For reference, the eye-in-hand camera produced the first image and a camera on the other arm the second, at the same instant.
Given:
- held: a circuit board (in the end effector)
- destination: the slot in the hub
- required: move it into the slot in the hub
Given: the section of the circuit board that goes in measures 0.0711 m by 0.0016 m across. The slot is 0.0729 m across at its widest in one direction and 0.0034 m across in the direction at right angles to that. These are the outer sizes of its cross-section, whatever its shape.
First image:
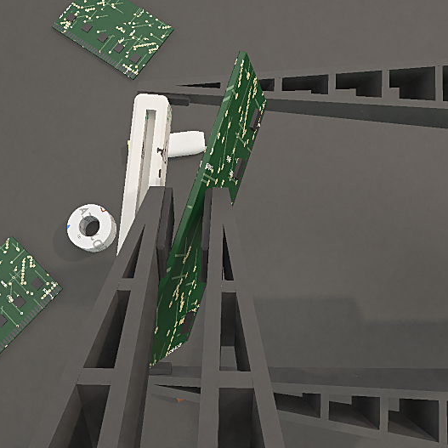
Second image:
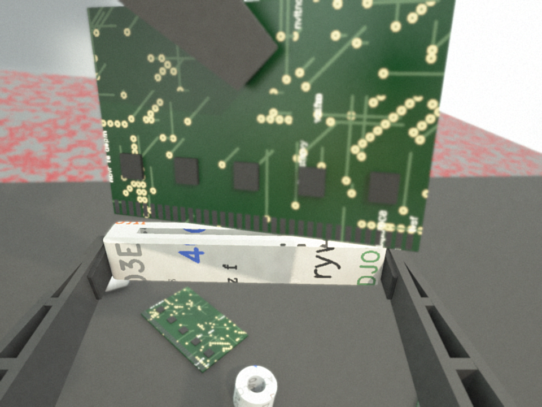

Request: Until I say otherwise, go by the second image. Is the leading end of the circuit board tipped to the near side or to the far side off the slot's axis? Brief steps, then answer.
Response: If it were straight, the circuit board would be seen about 57° from end-on
It's seen about 67° from end-on
Its back end leans 67 - 57 = 10° to the far side, so its leading end points to the near side
Answer: near side
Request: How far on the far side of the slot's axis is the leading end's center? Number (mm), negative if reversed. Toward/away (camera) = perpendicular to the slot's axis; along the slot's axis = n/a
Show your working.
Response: Leading end at [250, 230], slot at [251, 232]
Gap along the axis ≈ 19.4 mm
Pushed straight in, it lands at [252, 294]
Its miss has a component of 61.5 px to the near side
Scale that way ≈ 2.2 px/mm
Offset = 61.5 / 2.2 = 28.0 mm
Answer: -28.0
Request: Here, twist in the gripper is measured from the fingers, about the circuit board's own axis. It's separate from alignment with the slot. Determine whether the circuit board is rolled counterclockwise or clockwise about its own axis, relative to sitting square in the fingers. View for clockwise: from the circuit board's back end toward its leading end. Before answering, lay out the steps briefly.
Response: Across its leading end, its midline runs from [121, 213] to [410, 250]
Square in the fingers, that would run from [97, 231] to [399, 229]
So it's rolled about 18° clockwise
Answer: clockwise
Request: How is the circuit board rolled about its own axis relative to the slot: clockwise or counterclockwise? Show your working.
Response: Across its leading end, its midline runs from [121, 213] to [410, 250]
Matched to the slot, that would run from [101, 227] to [403, 233]
So it's rolled about 14° clockwise
Answer: clockwise
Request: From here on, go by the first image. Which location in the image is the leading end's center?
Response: [226, 217]
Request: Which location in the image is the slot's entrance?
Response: [139, 219]
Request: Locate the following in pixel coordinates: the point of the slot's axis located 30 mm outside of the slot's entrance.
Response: [122, 216]
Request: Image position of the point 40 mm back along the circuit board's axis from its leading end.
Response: [195, 209]
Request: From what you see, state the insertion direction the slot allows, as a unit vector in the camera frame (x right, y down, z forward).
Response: [0.01, 0.18, 0.98]
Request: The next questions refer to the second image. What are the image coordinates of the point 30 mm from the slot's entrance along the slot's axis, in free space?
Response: [249, 142]
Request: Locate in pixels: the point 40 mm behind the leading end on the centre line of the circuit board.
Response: [249, 37]
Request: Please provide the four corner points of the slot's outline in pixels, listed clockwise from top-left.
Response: [139, 227], [366, 231], [368, 237], [136, 233]
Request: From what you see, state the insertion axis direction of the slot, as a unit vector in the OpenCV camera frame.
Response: [0.00, 0.88, 0.48]
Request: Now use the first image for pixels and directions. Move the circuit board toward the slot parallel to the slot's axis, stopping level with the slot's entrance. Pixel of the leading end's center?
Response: [226, 219]
